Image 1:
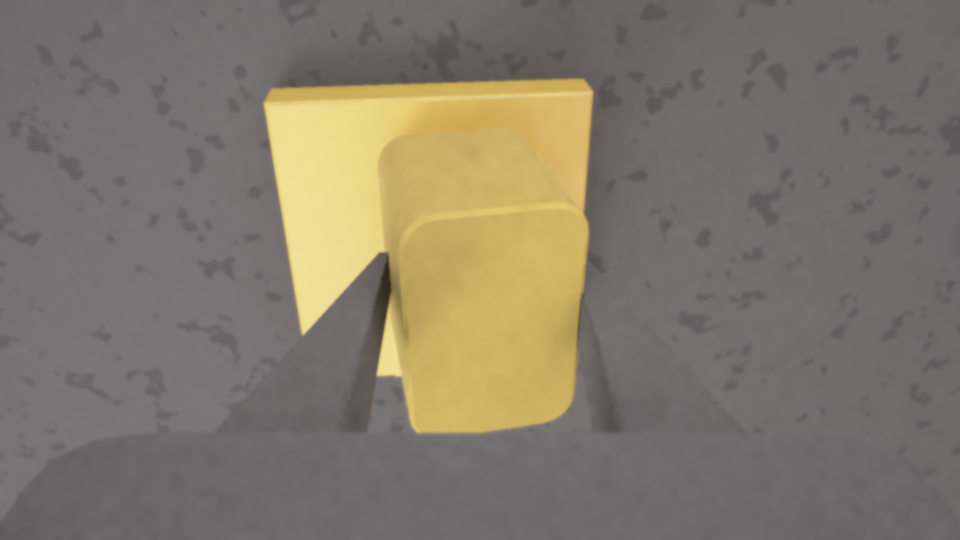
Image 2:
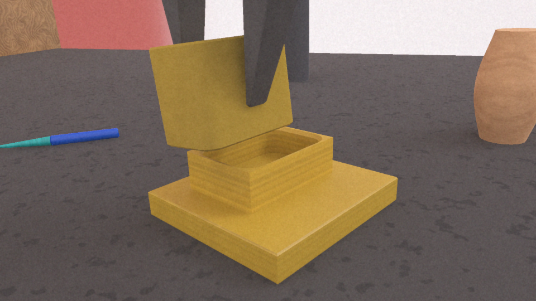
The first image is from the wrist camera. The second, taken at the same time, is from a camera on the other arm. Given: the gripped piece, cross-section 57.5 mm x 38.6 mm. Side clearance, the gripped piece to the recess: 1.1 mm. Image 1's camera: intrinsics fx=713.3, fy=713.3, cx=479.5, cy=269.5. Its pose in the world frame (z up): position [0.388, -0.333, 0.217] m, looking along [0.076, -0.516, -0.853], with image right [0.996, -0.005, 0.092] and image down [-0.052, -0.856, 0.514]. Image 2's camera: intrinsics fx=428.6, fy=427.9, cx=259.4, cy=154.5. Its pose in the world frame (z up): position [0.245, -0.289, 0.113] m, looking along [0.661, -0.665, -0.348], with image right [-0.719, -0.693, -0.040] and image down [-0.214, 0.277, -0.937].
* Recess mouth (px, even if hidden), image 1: [467, 285]
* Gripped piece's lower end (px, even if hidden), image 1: [456, 233]
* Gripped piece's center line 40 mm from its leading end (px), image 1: [489, 317]
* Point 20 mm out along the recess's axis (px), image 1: [473, 323]
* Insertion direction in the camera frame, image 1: [-0.09, -0.51, 0.85]
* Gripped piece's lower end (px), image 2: [232, 133]
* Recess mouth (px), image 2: [261, 144]
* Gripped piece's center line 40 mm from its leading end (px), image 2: [219, 51]
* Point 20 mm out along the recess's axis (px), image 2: [260, 108]
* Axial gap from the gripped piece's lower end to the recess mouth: 13.0 mm
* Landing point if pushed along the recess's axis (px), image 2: [233, 158]
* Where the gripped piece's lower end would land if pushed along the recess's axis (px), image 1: [453, 212]
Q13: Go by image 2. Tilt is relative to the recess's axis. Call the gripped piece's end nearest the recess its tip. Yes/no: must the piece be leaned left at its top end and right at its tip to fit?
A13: no
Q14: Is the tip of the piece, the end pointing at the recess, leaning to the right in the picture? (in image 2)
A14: Yes
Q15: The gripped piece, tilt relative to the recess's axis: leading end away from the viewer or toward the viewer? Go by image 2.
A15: Toward
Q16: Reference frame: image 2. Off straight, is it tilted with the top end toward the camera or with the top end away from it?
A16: Top away
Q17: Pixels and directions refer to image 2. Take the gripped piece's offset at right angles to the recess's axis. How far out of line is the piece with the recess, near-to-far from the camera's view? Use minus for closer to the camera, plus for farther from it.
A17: -19.6 mm
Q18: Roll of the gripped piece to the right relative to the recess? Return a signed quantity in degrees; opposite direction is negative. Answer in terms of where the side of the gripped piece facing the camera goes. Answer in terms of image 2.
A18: -0.3
